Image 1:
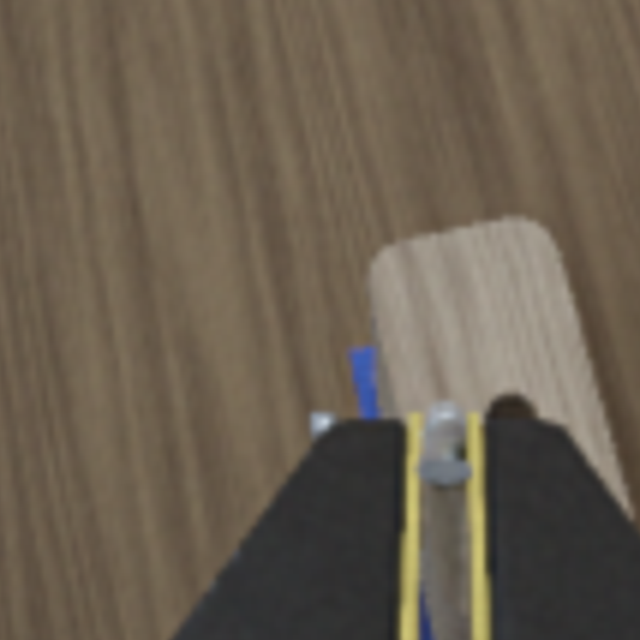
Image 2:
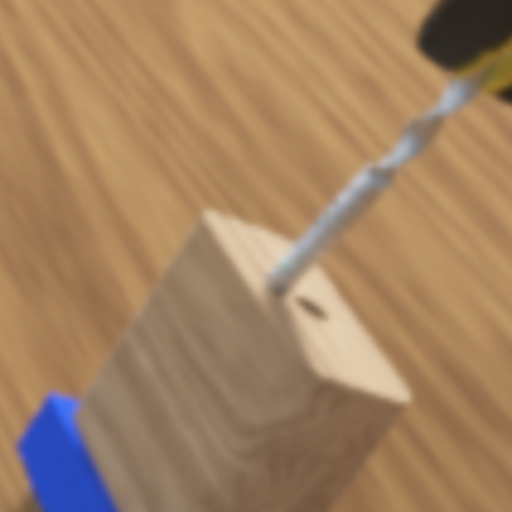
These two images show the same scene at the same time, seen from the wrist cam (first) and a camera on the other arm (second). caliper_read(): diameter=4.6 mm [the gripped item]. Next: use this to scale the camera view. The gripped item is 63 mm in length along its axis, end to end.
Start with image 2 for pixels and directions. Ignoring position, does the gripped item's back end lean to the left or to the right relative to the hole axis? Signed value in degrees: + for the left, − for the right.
-8

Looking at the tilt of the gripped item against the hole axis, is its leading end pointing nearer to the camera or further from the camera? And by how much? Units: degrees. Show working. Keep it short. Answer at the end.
If it were straight, the gripped item would be seen about 72° from end-on
It's seen about 53° from end-on
Its back end leans 72 - 53 = 19° nearer to the camera, so its leading end points further from the camera
Answer: 19° further

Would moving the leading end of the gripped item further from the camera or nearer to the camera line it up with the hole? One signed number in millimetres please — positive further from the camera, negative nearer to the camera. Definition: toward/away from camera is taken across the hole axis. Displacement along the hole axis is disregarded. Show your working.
Image 2: leading end at (274, 286), hole at (312, 308)
Image 1: leading end at (445, 420), hole at (511, 417)
Let g be the gap along the axis, d the offset away from image 2's camera, and s the offset to the right in image 2
s ≈ -6.7 mm
In image 2 it looks -0.5 mm out along the axis: 0.95 g + 0.31 d = -0.5
In image 1 it looks -1.8 mm out along the axis: 0.29 g + 0.93 d - 0.24 s = -1.8
Solving: g = 0.7 mm, d = -3.9 mm
Answer: 3.9

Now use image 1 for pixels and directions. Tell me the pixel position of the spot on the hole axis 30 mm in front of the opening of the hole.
(527, 331)

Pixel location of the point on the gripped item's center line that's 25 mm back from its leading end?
(445, 436)

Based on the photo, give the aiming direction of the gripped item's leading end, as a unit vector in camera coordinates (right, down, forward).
[0.00, 0.13, 0.99]

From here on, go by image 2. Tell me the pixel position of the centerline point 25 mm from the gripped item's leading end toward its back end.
(367, 188)

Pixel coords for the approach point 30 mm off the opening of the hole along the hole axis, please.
(416, 155)

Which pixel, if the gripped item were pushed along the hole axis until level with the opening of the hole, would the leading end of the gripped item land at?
(271, 290)

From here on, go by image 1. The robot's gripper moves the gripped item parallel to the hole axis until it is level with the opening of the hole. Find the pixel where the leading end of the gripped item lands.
(444, 422)

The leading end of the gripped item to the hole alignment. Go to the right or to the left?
right

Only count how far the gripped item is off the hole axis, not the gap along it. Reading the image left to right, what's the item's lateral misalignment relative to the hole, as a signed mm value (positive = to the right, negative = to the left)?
-7.6 mm

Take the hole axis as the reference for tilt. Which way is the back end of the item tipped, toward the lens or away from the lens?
Toward the lens

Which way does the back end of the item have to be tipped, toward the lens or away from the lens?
Away from the lens
